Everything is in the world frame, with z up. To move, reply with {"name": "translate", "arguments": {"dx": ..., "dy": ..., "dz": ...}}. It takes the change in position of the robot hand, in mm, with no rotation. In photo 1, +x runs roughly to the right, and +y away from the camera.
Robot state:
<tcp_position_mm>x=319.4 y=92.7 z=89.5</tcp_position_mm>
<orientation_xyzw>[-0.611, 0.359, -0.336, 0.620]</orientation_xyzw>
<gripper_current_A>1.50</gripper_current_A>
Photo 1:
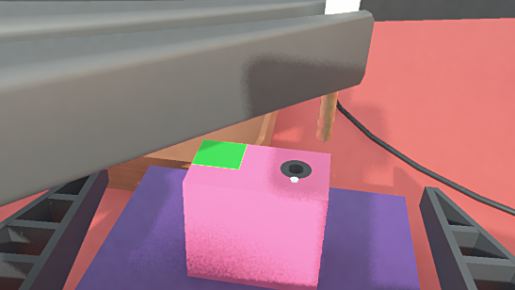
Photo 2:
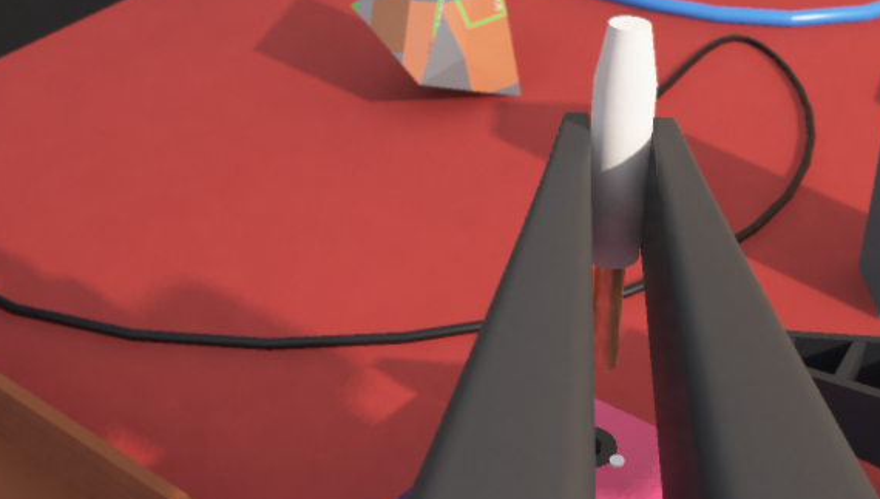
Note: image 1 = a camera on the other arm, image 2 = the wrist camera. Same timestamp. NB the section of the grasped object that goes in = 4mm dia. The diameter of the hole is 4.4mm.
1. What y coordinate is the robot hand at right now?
92.7 mm
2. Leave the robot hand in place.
{"name": "translate", "arguments": {"dx": 0.0, "dy": 0.0, "dz": 0.0}}
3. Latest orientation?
[-0.611, 0.359, -0.336, 0.620]
